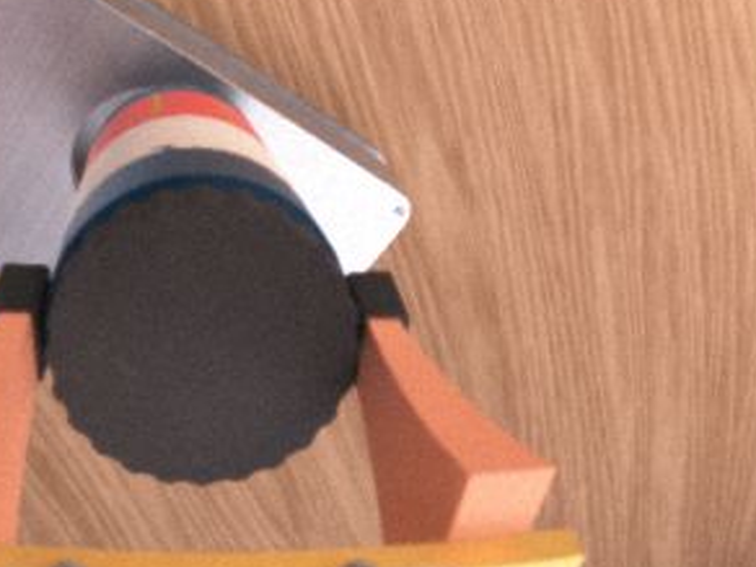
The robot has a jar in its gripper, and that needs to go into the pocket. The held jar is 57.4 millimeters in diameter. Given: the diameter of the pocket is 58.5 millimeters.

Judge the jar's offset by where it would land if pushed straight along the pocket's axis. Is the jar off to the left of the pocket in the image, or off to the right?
It's off to the right.

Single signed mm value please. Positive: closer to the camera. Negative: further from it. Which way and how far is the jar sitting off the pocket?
6.7

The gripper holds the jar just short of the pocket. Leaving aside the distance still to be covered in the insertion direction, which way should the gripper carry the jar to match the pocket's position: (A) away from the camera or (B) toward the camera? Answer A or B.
A

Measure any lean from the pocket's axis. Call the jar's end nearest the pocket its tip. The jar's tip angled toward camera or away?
away

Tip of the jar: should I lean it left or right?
Right.

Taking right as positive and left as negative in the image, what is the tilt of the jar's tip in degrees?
-1.7°
